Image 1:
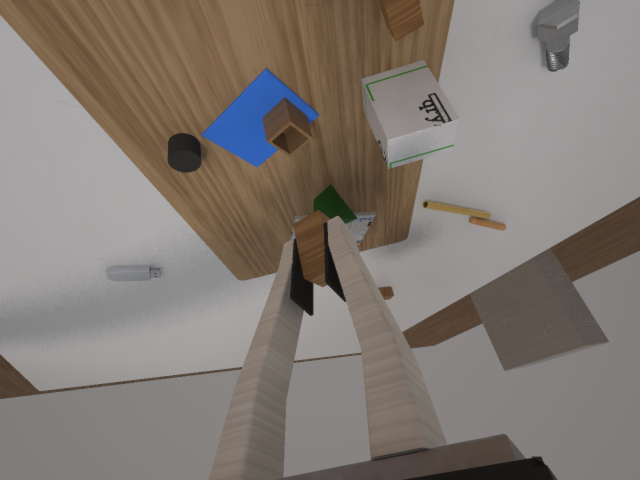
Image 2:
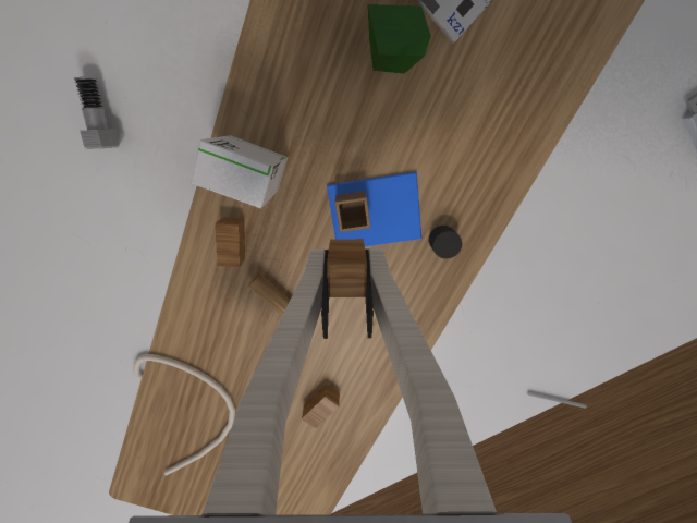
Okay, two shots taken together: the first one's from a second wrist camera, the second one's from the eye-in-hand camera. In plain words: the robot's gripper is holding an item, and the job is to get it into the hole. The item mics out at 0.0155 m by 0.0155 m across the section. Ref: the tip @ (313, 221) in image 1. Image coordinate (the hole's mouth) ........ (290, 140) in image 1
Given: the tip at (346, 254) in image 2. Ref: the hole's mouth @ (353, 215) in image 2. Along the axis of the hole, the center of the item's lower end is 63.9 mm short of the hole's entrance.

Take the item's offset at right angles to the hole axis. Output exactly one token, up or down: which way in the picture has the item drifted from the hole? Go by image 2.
down
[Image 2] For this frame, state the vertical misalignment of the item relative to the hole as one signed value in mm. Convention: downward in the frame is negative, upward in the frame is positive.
-3.3 mm
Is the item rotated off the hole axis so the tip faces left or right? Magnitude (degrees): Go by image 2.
0°
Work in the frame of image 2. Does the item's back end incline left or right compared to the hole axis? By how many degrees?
0°
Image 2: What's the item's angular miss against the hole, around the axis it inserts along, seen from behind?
8 degrees clockwise
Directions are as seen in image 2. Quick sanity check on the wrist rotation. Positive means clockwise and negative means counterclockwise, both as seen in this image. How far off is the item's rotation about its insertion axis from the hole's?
8°
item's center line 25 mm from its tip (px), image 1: (324, 265)
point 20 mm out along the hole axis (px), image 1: (295, 164)
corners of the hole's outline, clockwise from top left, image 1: (271, 141), (290, 125), (308, 138), (289, 154)
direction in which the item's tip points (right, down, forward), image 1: [-0.20, -0.85, 0.49]
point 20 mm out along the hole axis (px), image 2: (353, 223)
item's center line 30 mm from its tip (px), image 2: (347, 279)
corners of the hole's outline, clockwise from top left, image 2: (338, 204), (364, 200), (367, 225), (342, 229)
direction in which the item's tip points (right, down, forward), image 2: [0.00, -0.36, 0.93]
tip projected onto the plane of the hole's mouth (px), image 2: (346, 220)
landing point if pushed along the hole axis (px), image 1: (292, 133)
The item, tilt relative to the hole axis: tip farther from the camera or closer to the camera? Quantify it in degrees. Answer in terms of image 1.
0°
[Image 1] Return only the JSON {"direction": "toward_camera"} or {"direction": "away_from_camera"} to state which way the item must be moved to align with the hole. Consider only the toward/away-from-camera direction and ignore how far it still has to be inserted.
{"direction": "away_from_camera"}
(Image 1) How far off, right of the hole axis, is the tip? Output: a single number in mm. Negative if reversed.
2.3
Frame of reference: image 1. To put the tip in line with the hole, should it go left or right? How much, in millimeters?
left, 2.3 mm
